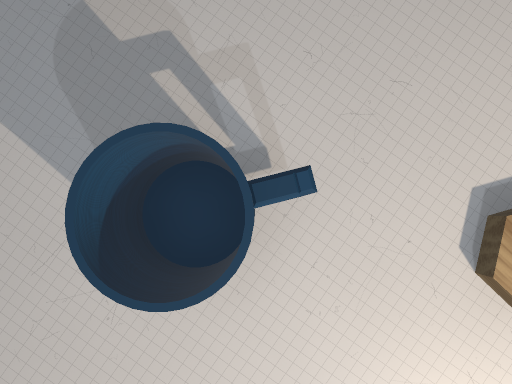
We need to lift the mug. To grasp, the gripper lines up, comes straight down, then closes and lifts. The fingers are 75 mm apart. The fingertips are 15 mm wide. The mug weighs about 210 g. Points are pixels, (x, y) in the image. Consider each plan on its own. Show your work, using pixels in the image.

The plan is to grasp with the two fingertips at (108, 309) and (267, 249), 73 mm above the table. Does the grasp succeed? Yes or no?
Way in: clear.
The fingers overlap it by 22 mm from their tips.
They meet a corner or a slope.
That's too steep for friction to hold.
Answer: No

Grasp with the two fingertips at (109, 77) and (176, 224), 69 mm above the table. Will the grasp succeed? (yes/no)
Way in: clear.
The fingers overlap it by 26 mm from their tips.
Width at the pads: 4 mm
Once gripped, the pads press on it about 5° from head-on.
Weight: about 210 g
Center of mass: (196, 211), 37 mm horizontally from the middle of where it's gripped
The pads can hold that.
Answer: yes
